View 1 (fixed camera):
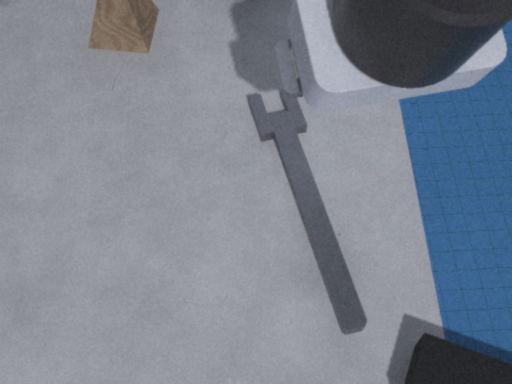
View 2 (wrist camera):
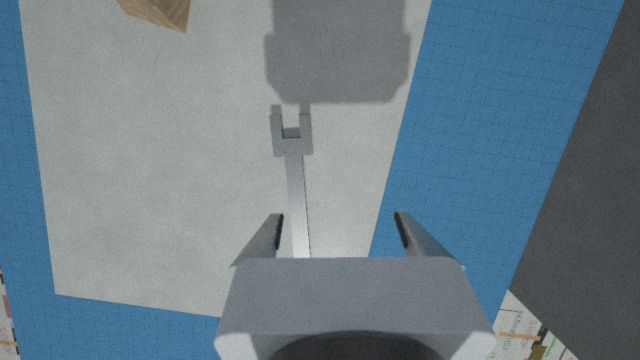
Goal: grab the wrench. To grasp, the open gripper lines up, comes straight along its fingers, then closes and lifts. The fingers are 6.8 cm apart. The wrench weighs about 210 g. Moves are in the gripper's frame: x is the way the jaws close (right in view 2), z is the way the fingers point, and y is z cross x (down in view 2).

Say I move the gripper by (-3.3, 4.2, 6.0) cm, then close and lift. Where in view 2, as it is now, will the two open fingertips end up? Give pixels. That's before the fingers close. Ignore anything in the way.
(259, 203) and (334, 202)

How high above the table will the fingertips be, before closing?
0.5 cm

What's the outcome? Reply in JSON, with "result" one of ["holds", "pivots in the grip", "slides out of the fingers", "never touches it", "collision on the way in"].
{"result": "holds"}

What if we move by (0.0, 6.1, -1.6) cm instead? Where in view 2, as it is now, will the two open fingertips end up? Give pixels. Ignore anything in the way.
(289, 294) and (386, 293)

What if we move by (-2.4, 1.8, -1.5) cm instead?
(244, 254) and (355, 253)

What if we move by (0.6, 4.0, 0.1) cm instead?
(297, 255) and (393, 254)

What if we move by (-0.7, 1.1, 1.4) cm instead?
(278, 212) and (377, 211)
